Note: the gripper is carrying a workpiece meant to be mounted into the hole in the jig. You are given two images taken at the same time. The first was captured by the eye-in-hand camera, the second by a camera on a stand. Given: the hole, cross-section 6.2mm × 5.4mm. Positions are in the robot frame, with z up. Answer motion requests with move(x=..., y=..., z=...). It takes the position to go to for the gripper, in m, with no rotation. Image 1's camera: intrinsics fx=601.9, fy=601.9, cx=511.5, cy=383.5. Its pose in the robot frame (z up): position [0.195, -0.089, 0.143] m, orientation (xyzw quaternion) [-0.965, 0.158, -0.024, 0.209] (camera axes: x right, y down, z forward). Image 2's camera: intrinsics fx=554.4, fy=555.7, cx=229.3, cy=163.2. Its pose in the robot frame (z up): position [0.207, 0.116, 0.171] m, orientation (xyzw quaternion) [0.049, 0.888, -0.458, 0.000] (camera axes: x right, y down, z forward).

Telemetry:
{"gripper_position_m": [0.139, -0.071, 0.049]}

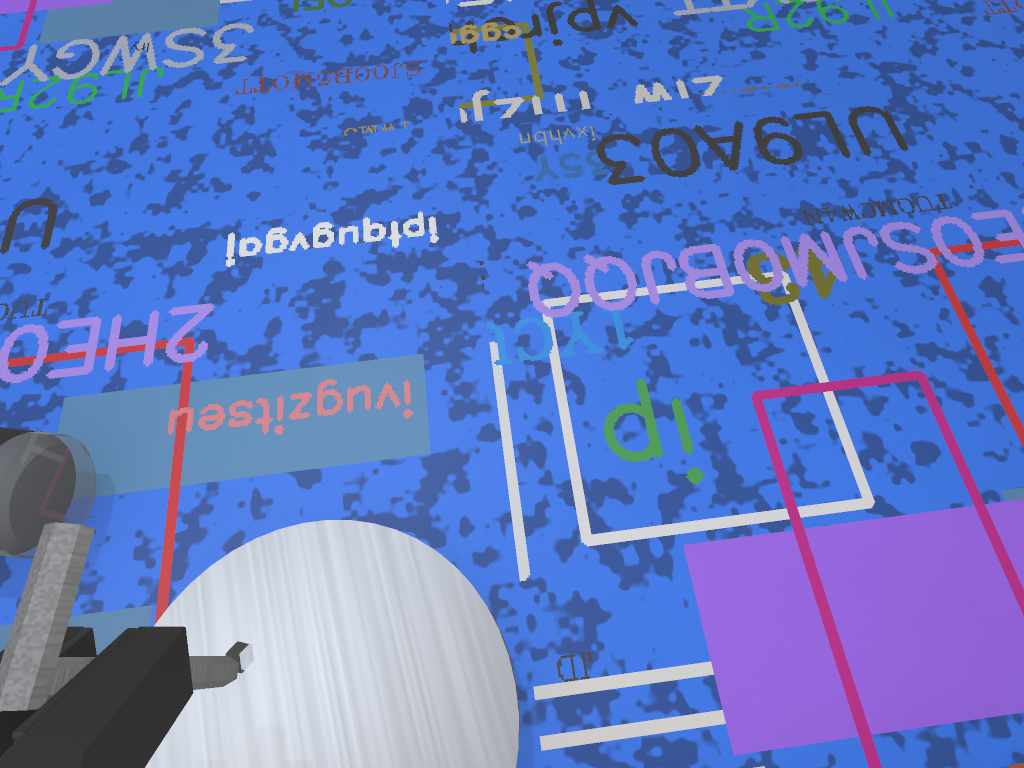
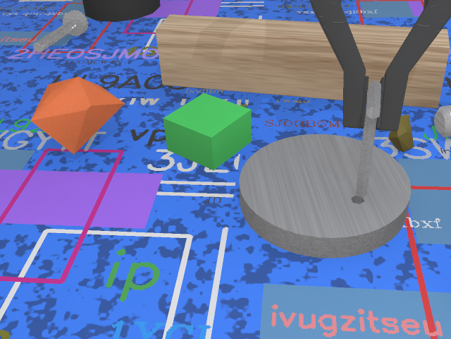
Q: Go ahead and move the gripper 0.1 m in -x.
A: move(x=0.039, y=-0.071, z=0.049)
